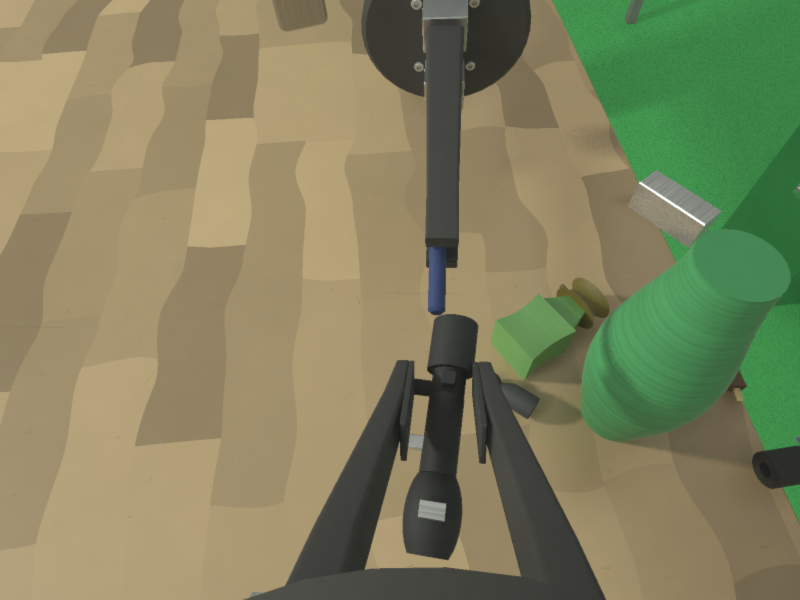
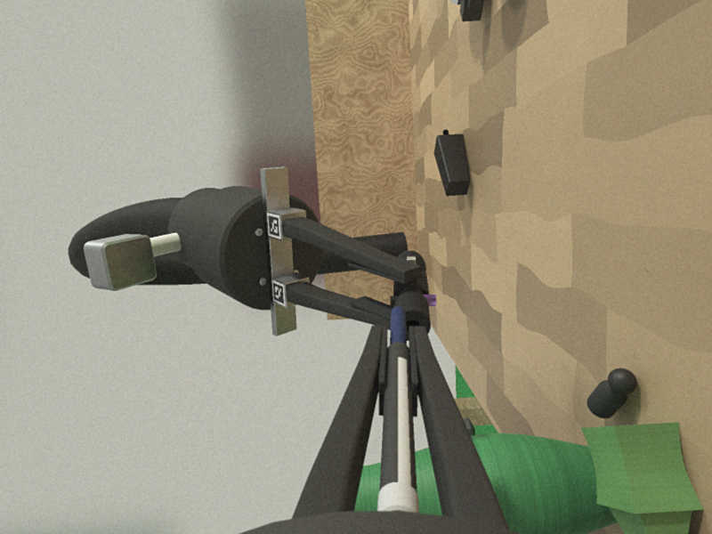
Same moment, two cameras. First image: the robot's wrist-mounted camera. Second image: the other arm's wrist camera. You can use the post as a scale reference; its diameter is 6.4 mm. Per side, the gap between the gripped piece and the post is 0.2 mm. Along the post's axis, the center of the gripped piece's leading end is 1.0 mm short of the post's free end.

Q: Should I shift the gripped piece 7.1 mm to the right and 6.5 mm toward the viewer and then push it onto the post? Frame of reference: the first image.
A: No. That move goes the wrong way. Swing the gripped piece's rear end 6 deg to the right, pivoting on its leading end. Shift the gripped piece 7.1 mm to the left and 6.5 mm toward the viewer. Then slide it straight on.
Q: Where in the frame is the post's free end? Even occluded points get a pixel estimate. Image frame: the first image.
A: x=436, y=313
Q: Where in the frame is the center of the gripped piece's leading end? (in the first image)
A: x=456, y=323
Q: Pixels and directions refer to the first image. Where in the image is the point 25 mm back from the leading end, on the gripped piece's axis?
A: x=448, y=388
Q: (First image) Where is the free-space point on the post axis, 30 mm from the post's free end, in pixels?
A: x=435, y=394
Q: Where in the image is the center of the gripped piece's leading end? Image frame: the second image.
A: x=412, y=326
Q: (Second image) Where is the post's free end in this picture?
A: x=398, y=312
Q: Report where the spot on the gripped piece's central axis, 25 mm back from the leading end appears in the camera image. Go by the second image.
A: x=411, y=300
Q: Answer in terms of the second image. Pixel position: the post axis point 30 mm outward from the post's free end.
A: x=398, y=289
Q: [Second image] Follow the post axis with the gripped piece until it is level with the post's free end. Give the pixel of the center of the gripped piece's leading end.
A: x=412, y=327
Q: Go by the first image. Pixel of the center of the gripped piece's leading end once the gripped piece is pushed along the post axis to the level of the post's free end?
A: x=456, y=320
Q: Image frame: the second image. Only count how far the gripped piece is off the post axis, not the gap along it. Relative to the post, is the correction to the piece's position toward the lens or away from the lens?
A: Toward the lens
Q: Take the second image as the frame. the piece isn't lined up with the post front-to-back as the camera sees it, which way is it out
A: back, away from the camera
